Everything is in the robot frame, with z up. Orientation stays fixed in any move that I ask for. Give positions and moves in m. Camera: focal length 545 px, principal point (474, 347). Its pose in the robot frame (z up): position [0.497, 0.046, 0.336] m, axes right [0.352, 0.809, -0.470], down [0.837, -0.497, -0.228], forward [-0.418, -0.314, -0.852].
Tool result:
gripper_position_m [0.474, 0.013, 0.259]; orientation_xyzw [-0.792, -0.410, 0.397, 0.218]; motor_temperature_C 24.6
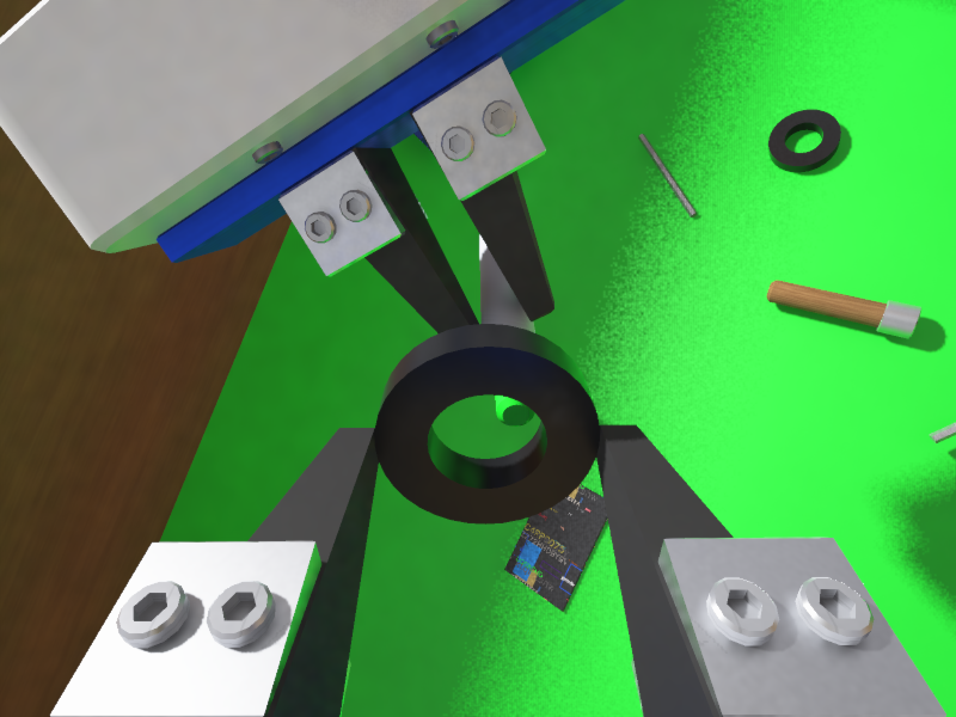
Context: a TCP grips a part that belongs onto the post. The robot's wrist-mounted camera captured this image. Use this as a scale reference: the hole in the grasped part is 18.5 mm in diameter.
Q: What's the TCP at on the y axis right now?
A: 0.013 m
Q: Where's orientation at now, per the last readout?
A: [-0.792, -0.410, 0.397, 0.218]
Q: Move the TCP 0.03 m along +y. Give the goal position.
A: [0.474, 0.043, 0.259]
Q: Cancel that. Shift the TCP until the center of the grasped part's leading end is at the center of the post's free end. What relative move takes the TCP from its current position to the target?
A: [0.001, 0.004, -0.003]
